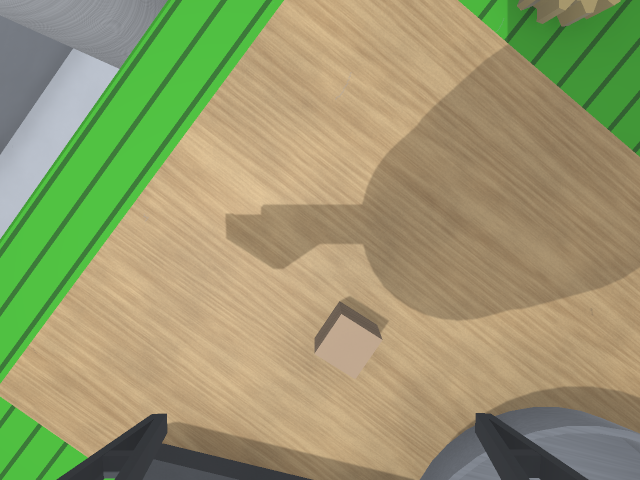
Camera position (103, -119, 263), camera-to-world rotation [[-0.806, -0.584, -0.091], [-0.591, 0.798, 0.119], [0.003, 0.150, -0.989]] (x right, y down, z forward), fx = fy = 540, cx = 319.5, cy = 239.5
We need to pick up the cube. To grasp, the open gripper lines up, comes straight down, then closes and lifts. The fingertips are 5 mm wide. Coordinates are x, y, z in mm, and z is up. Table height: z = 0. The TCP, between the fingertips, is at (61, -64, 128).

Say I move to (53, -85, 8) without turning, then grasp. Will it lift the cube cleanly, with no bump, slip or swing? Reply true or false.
false

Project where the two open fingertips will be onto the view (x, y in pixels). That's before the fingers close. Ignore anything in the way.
(274, 276) and (444, 276)

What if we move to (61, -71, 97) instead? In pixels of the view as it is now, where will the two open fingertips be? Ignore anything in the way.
(206, 358) and (460, 358)

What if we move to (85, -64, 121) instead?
(103, 360) and (401, 359)
